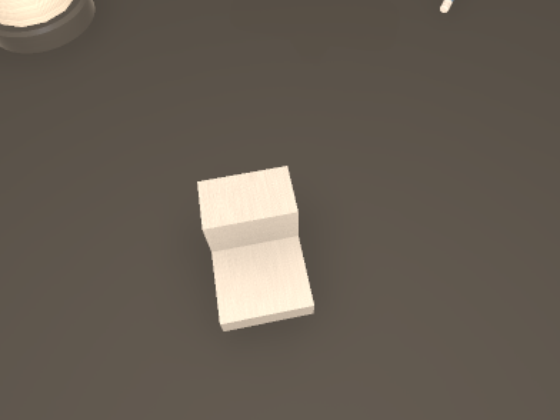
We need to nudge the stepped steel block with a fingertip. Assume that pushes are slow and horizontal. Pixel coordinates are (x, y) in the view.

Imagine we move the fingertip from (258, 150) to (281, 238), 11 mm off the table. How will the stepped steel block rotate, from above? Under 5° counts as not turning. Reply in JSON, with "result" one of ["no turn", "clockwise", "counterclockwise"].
{"result": "clockwise"}
